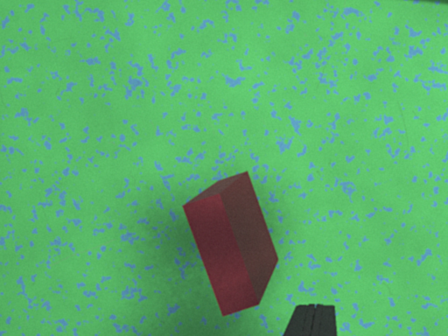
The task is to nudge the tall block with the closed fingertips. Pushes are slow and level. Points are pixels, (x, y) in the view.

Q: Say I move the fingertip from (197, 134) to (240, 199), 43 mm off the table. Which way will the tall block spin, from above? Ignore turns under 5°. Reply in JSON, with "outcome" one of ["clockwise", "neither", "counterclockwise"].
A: {"outcome": "clockwise"}
